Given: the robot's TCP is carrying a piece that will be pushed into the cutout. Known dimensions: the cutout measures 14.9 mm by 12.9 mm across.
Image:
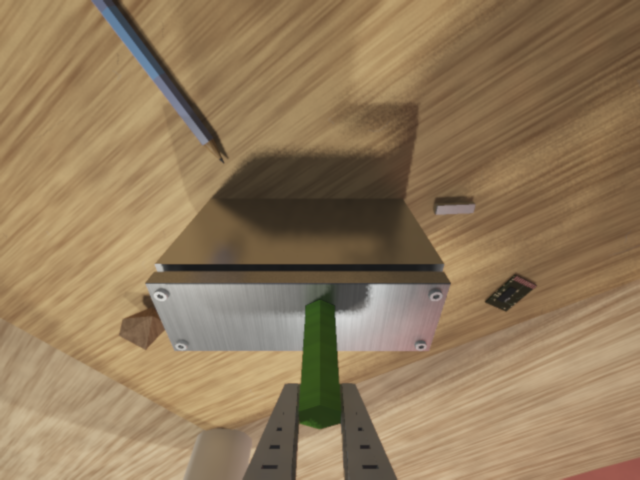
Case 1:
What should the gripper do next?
It's lined up and straight, so push it straight in.
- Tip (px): [320, 311]
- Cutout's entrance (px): [320, 311]
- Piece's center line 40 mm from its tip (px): [319, 410]
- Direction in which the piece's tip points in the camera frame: [0.00, -0.52, 0.85]
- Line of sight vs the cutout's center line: 46 deg
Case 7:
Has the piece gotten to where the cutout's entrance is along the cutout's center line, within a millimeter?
Yes
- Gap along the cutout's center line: 0.2 mm
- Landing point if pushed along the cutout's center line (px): [320, 311]
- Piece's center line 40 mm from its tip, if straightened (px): [320, 410]
